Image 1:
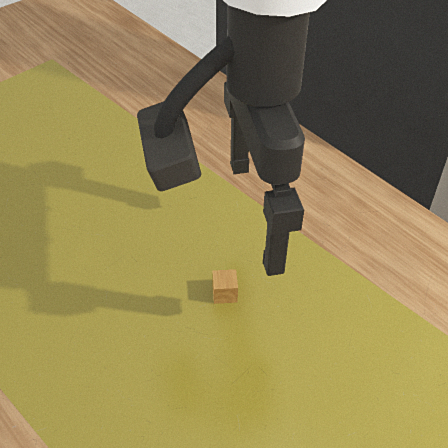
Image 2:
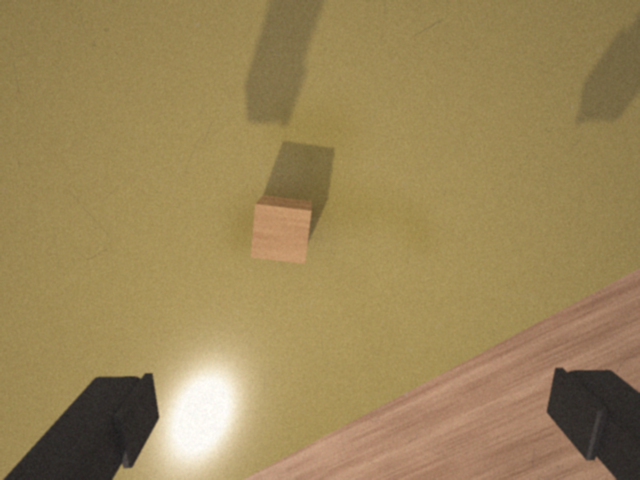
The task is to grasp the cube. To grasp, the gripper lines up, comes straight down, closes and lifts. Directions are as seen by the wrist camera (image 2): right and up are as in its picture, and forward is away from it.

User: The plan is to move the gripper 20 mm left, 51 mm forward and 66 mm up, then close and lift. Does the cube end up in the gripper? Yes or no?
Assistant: No

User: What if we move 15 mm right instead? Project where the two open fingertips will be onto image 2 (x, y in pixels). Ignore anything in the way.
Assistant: [211, 395] and [602, 389]

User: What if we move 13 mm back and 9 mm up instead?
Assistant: [132, 381] and [584, 374]

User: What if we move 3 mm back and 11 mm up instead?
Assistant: [151, 356] and [556, 351]

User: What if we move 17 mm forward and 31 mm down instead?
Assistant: [180, 470] and [516, 464]

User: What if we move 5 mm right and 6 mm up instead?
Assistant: [177, 370] and [569, 365]
